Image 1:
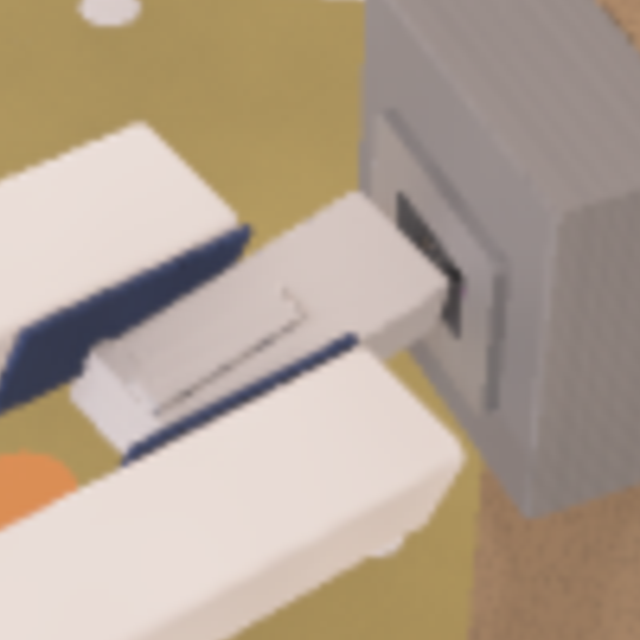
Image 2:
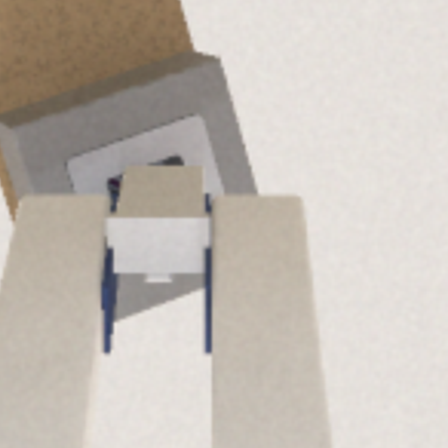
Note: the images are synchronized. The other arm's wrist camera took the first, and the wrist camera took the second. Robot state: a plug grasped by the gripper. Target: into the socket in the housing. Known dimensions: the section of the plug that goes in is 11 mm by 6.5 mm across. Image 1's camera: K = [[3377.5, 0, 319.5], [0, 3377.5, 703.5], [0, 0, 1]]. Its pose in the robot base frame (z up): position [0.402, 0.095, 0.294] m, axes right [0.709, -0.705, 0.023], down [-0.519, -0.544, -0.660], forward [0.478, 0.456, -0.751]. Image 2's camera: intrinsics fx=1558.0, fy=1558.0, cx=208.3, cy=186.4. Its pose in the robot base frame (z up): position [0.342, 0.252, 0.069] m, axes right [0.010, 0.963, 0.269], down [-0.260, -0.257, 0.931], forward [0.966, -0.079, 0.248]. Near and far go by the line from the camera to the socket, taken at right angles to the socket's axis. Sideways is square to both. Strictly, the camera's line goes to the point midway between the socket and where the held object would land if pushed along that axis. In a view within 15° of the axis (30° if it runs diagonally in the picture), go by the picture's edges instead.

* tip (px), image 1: [396, 258]
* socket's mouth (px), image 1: [428, 264]
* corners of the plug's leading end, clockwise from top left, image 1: [357, 185], [454, 282], [434, 331], [339, 236]
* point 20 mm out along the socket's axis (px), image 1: [190, 334]
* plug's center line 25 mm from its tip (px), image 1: [156, 412]
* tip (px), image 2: [164, 188]
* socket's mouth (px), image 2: [150, 189]
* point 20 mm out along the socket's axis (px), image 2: [194, 214]
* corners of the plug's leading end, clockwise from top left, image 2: [124, 165], [204, 165], [204, 210], [125, 210]
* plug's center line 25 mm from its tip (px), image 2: [159, 240]
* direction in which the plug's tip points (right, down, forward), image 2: [0.00, -0.25, 0.97]
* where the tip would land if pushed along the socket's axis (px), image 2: [160, 185]
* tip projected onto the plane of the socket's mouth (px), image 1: [419, 251]
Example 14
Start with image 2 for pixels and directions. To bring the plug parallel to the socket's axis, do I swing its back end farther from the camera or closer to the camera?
farther
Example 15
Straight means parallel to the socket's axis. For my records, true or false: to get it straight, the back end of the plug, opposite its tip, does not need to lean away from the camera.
False
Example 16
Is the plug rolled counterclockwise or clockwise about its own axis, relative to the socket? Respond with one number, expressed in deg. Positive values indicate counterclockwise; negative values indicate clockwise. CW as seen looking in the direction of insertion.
-16
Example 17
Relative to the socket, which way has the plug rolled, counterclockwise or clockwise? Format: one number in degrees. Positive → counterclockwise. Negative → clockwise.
-16
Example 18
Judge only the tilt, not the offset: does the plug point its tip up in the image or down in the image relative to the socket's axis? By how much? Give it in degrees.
up, 14 deg
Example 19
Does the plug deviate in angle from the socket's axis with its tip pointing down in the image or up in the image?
up
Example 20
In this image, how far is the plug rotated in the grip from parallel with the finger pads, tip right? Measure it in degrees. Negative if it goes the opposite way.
0
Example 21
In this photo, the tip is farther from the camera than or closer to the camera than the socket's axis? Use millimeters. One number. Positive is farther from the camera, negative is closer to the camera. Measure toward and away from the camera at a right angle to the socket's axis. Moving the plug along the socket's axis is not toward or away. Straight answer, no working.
+1.1
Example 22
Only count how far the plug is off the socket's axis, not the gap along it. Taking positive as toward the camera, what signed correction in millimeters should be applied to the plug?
+1.1 mm
